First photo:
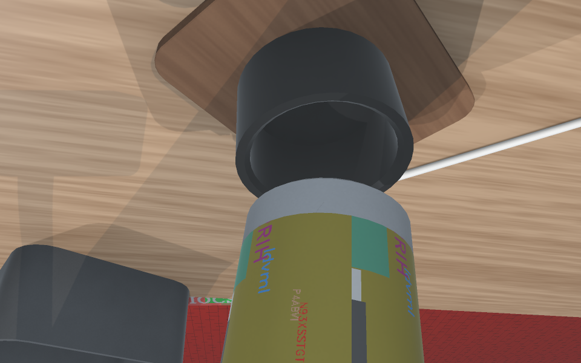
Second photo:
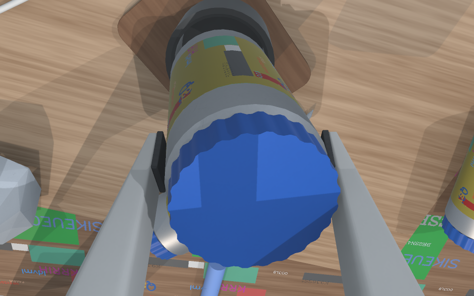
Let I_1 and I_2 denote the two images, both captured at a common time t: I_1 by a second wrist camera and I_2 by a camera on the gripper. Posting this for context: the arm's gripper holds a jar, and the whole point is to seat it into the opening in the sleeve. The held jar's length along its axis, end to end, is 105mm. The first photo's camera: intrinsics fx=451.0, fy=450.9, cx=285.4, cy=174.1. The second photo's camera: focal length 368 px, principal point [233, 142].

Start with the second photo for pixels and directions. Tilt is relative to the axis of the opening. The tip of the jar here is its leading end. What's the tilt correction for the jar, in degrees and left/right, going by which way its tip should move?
8° right
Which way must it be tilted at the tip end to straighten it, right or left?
right
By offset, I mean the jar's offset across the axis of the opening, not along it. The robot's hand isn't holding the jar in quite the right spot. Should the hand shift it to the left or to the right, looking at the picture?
It should shift it to the left.
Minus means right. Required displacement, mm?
2 mm
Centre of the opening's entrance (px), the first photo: [324, 161]
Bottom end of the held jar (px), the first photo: [327, 225]
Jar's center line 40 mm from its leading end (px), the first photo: [322, 346]
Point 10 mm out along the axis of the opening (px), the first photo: [327, 182]
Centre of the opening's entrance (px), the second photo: [219, 64]
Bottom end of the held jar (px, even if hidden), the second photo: [220, 79]
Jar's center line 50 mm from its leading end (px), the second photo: [232, 122]
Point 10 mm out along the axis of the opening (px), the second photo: [219, 70]
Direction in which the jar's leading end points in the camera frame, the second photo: [-0.13, -0.50, 0.85]
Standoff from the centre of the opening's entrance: 27 mm
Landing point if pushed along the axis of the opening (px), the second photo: [223, 62]
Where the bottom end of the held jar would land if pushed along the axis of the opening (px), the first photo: [319, 163]
